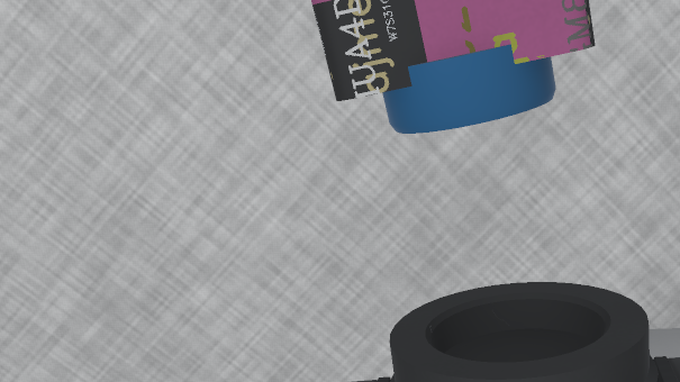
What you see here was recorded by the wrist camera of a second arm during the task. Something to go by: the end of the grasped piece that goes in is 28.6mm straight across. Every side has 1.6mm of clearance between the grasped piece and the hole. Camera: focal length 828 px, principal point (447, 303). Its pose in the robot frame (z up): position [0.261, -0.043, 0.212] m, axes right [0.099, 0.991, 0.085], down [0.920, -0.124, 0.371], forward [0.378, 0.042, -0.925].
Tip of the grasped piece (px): (473, 113)
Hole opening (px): (516, 324)
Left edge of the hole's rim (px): (430, 331)
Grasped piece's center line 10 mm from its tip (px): (461, 52)
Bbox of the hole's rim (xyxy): [430, 294, 605, 359]
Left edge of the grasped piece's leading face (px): (395, 129)
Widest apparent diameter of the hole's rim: 175 px
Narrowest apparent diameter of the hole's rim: 64 px
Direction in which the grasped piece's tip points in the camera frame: [0.21, 0.92, 0.34]
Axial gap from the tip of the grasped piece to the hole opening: 38.2 mm
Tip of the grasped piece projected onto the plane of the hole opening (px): (492, 322)
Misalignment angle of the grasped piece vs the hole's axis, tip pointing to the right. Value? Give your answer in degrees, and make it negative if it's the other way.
6
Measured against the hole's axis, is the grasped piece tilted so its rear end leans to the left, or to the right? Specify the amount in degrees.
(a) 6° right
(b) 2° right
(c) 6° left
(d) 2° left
c
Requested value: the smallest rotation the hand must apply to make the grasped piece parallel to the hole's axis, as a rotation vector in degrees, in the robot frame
[0, 0, -6]
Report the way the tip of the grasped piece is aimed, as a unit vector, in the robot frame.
[0.99, 0.10, 0.05]
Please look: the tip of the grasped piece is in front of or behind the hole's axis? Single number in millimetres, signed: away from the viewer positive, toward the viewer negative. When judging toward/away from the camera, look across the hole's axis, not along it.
1.8
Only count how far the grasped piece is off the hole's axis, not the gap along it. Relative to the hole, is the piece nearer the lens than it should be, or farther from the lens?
Farther
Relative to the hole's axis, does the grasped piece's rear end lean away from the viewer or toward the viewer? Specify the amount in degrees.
1° toward
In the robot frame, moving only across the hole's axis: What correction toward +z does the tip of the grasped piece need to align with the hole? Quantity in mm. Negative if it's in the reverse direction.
2.3
